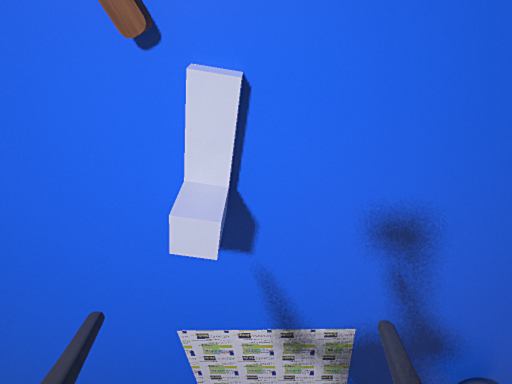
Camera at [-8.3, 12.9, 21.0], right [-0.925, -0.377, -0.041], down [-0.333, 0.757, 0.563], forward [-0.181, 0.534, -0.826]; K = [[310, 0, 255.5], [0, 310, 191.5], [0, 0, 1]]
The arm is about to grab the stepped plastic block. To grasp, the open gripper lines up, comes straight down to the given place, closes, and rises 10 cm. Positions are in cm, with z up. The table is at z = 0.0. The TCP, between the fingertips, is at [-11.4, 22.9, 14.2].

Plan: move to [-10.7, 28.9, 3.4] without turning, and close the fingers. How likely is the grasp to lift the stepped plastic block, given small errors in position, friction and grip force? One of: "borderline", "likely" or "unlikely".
likely
